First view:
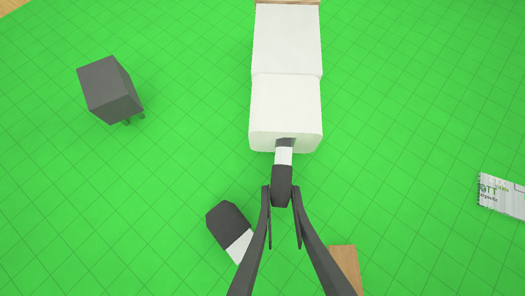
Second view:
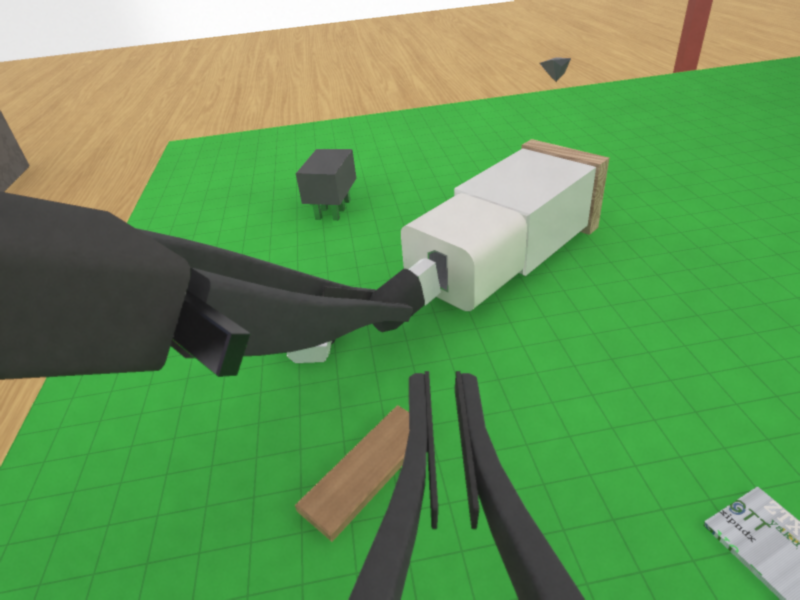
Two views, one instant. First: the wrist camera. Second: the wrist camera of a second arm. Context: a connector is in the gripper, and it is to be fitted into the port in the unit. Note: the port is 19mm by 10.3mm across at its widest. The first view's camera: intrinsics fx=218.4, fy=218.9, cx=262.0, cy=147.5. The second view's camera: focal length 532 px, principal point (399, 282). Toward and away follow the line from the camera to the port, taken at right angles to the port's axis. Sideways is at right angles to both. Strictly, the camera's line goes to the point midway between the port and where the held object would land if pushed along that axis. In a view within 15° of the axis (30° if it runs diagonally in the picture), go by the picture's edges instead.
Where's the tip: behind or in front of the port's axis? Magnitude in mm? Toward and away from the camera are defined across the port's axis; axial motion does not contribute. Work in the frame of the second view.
Behind, 0.9 mm
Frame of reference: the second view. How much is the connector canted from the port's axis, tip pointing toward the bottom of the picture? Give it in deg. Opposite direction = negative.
-4
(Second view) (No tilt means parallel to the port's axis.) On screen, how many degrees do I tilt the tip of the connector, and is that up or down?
4°, down
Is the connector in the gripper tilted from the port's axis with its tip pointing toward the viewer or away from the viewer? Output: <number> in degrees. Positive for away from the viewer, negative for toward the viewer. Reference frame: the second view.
-8
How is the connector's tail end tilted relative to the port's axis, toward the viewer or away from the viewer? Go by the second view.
Away
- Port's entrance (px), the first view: (284, 143)
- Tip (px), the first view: (283, 149)
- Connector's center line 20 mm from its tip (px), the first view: (280, 181)
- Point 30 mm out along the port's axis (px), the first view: (284, 191)
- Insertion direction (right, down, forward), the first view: [0.05, -0.93, 0.36]
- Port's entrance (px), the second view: (437, 269)
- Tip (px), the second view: (430, 273)
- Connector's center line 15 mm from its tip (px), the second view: (407, 292)
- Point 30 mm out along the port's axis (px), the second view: (392, 301)
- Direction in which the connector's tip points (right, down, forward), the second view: [0.71, -0.56, 0.42]
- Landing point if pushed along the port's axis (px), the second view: (436, 269)
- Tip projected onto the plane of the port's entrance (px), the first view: (283, 144)
